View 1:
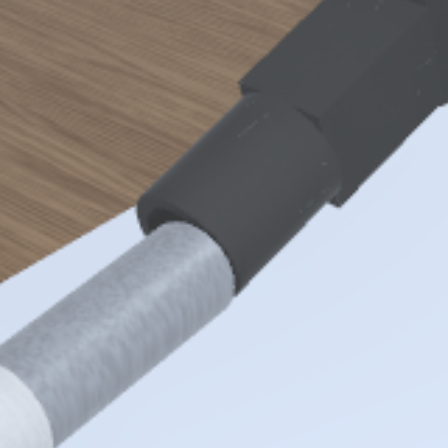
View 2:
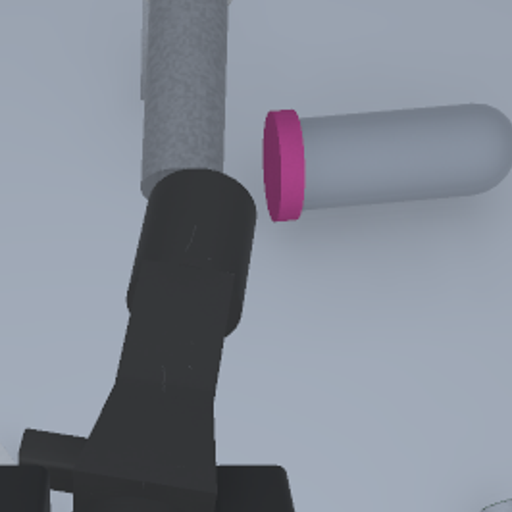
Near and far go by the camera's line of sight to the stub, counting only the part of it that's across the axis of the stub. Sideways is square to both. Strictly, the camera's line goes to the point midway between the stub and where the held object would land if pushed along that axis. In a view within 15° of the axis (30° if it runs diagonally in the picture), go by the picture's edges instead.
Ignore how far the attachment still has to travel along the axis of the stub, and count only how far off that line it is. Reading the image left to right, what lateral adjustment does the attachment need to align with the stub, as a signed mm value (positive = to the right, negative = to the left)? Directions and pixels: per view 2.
-4 mm
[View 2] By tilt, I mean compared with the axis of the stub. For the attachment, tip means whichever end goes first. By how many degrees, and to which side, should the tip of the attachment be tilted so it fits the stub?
6° to the left
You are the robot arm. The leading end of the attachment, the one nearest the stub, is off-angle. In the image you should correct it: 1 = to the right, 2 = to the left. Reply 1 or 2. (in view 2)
2
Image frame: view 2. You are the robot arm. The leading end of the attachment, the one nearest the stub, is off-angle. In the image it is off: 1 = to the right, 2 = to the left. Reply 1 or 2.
1
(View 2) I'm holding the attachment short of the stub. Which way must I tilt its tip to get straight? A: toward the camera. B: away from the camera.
A
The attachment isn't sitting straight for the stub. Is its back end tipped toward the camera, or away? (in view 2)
Toward
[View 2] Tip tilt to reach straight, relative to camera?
19° toward the camera.
